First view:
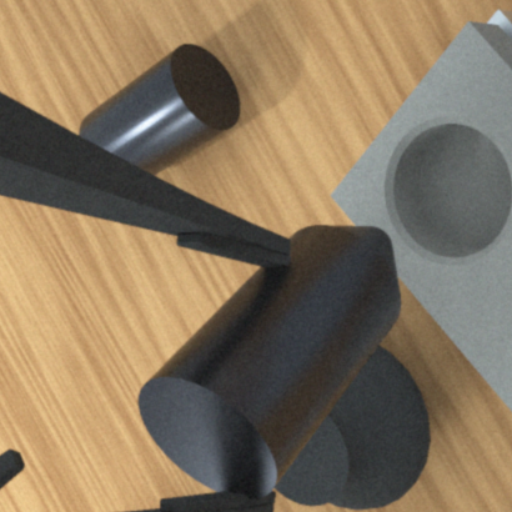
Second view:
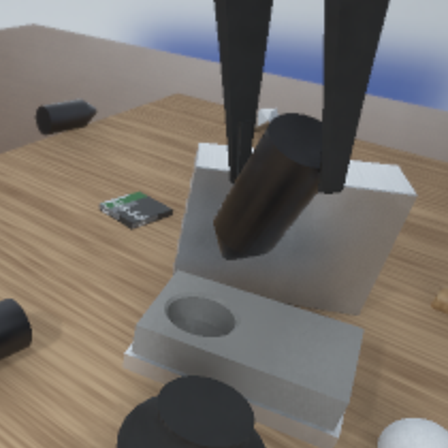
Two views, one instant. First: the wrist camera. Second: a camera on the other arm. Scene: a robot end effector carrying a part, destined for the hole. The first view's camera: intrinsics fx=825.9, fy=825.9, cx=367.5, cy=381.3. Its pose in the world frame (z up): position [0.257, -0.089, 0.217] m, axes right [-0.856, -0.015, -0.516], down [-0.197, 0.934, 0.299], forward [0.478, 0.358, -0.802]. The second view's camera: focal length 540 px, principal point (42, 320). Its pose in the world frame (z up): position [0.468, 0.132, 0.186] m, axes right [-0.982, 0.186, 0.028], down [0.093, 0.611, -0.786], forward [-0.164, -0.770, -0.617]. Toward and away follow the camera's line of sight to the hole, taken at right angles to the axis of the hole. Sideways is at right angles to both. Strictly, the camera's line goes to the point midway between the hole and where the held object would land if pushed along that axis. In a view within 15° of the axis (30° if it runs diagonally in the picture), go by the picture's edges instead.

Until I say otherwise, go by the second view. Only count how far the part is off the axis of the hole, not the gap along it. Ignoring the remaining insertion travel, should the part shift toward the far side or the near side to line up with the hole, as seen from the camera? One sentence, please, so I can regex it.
It should shift toward the far side.
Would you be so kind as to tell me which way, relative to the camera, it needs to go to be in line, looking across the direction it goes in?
Away from the camera
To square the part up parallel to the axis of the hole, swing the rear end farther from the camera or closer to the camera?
farther
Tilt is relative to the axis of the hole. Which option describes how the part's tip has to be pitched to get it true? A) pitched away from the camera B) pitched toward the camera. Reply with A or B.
B
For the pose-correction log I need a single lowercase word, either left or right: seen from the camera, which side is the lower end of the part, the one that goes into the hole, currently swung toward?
left
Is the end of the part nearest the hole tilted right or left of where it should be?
left
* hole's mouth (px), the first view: (447, 193)
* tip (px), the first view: (376, 241)
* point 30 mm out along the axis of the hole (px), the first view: (387, 208)
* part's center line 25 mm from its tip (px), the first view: (319, 308)
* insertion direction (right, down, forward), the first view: [0.52, -0.30, 0.80]
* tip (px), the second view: (228, 253)
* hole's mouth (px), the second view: (201, 313)
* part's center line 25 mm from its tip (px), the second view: (255, 215)
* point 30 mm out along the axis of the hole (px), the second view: (215, 261)
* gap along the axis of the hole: 37.6 mm
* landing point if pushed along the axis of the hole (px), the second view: (210, 320)
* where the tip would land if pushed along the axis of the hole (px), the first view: (452, 217)
